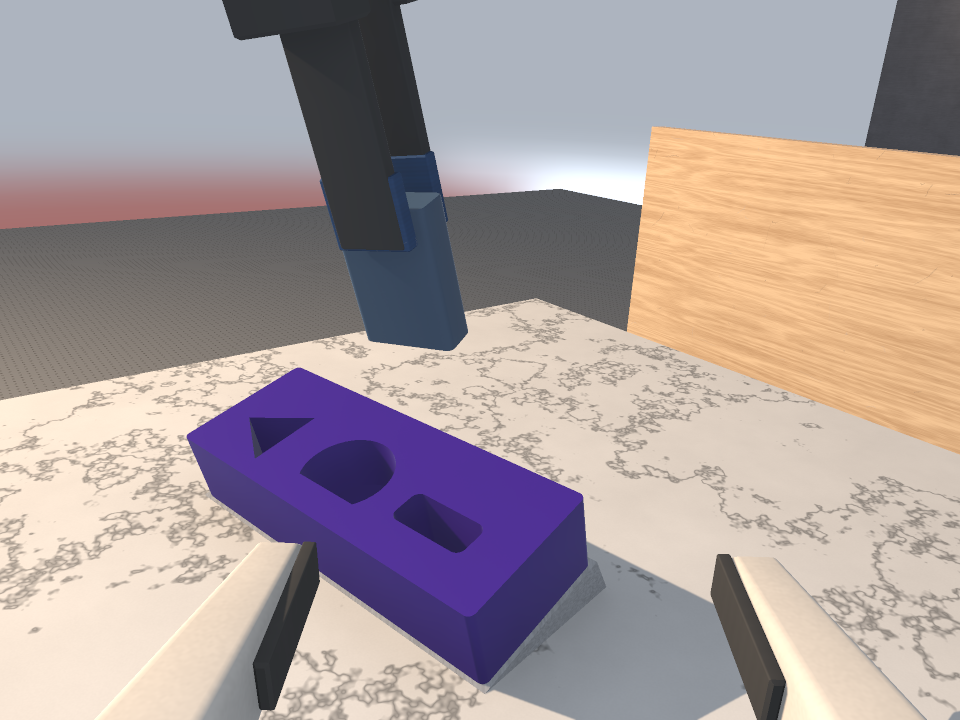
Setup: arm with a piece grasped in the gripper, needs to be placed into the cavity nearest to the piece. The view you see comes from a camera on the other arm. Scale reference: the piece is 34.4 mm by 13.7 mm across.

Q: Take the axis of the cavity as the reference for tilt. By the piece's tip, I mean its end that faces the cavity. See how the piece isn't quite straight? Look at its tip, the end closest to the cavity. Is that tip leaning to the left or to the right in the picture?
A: Right

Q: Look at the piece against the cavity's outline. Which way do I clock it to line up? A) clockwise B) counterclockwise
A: A

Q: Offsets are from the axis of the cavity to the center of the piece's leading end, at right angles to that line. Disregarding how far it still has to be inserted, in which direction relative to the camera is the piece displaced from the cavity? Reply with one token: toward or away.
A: away

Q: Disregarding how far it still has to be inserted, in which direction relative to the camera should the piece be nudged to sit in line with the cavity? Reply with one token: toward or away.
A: toward

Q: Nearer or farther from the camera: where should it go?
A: nearer

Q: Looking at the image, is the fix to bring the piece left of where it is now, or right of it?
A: The fix is to bring it left.

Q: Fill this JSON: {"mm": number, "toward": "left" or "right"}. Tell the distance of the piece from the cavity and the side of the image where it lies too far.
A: {"mm": 7.1, "toward": "right"}
